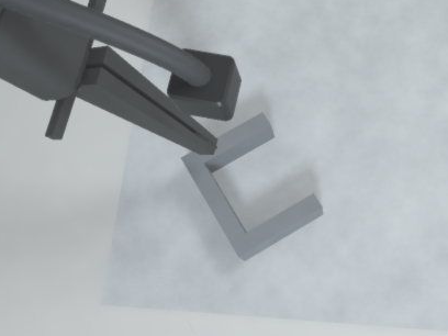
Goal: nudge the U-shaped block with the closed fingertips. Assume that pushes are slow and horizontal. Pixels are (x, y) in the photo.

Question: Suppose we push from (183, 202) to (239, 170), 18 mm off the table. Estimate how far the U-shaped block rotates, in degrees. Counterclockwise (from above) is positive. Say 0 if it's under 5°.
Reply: -29
